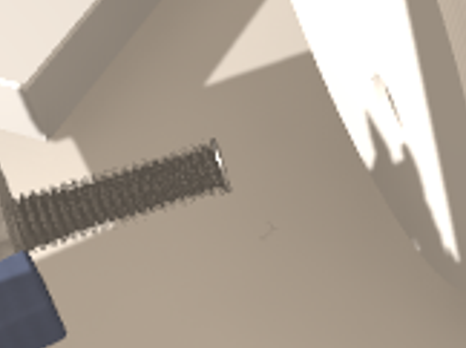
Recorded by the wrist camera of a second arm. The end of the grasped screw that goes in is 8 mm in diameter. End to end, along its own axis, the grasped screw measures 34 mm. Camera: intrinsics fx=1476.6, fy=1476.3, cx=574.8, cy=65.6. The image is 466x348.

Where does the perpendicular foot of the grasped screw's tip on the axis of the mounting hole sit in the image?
(223, 174)
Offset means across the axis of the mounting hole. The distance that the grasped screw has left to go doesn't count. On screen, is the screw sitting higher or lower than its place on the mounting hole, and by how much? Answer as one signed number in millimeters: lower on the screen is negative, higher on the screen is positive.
+1.2 mm
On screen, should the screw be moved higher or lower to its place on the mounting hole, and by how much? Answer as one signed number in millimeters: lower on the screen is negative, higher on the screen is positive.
-1.2 mm
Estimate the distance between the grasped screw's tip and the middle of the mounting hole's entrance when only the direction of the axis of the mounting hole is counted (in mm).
24.4 mm
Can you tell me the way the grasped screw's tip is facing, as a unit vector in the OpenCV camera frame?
[0.92, -0.28, 0.28]
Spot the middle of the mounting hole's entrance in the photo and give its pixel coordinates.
(388, 109)
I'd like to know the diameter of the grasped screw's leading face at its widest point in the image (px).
58 px
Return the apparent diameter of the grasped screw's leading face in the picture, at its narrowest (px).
2 px
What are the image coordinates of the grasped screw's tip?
(223, 164)
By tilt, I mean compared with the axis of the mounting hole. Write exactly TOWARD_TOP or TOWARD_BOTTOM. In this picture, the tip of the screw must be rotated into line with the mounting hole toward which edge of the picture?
TOWARD_TOP
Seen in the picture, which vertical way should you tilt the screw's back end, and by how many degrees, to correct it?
Down, 5°
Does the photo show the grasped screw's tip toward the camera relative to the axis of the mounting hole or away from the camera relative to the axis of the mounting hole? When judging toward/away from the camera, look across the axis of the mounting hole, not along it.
Toward
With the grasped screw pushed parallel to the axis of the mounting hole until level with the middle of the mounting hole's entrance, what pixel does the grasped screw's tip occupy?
(394, 98)
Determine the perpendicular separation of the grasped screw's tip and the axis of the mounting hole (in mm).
7.1 mm
